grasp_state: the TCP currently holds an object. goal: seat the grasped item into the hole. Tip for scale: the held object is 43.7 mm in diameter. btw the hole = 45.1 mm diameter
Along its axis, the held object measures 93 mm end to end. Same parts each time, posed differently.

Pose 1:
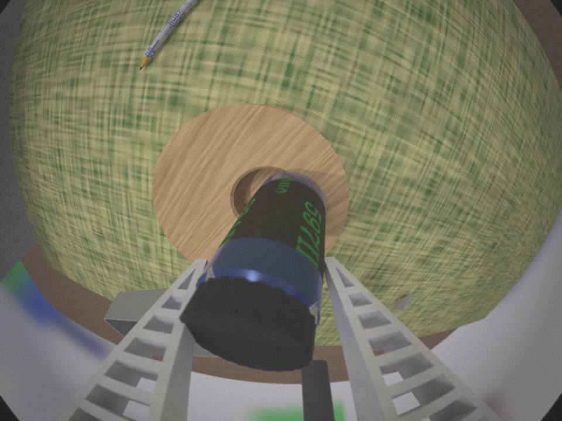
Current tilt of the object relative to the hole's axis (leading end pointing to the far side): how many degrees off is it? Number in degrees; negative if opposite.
0
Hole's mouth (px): (267, 202)
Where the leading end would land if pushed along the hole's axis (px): (290, 200)

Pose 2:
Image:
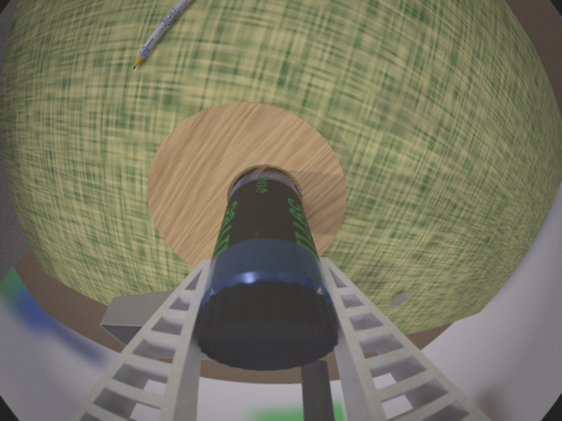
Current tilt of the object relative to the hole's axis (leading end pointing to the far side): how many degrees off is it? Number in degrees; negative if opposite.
0
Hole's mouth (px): (264, 201)
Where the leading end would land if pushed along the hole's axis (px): (264, 200)

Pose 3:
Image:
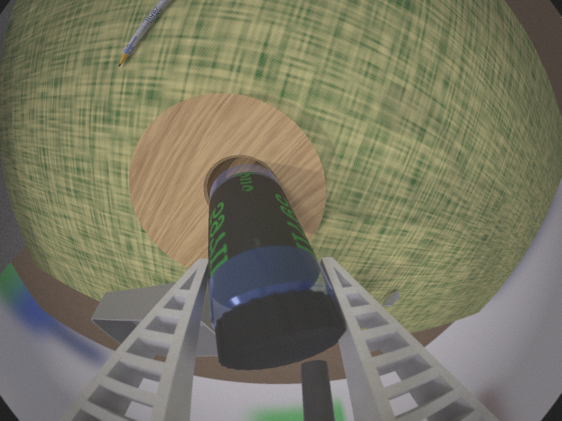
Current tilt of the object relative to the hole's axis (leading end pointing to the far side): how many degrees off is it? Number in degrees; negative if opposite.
-4
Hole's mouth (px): (240, 192)
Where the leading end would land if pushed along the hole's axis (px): (245, 192)

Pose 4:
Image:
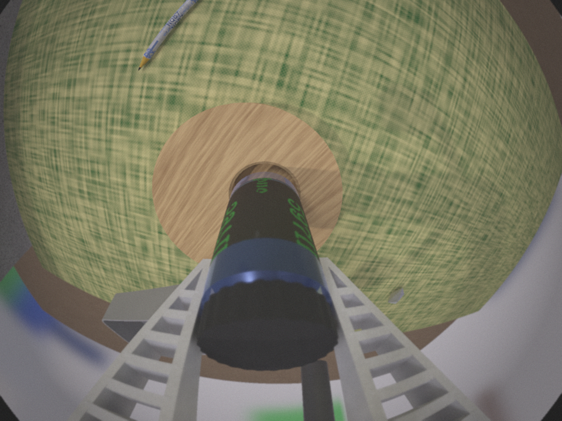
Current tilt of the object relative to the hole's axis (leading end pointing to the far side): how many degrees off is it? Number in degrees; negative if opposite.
0
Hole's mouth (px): (264, 196)
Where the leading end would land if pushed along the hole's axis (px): (264, 196)

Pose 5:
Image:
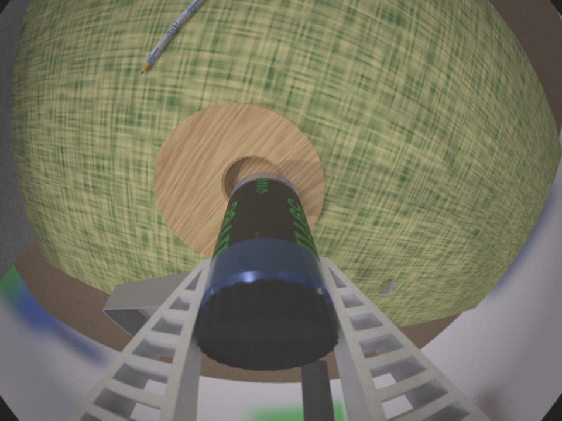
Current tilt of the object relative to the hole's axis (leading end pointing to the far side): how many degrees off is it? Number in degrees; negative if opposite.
0
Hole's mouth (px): (253, 186)
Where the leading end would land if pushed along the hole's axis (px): (264, 185)

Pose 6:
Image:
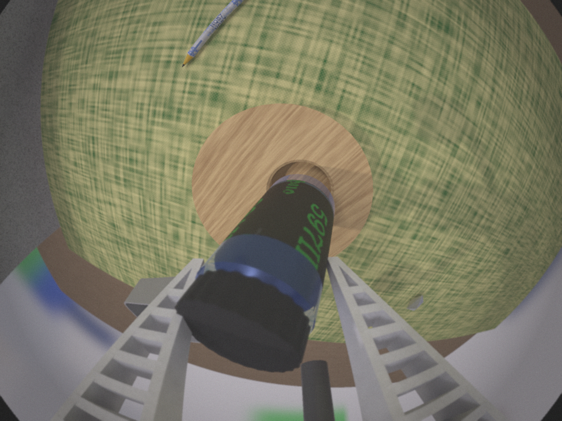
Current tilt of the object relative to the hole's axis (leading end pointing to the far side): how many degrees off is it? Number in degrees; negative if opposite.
1
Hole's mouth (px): (300, 192)
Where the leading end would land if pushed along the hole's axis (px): (300, 192)

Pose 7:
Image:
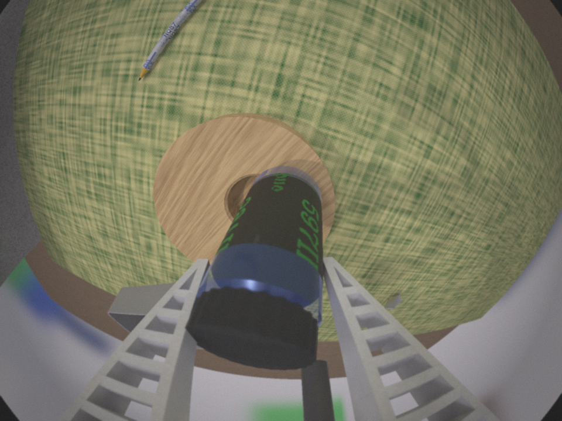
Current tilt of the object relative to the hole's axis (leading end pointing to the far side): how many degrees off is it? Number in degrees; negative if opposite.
-4
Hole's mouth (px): (258, 206)
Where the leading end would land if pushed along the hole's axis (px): (285, 189)
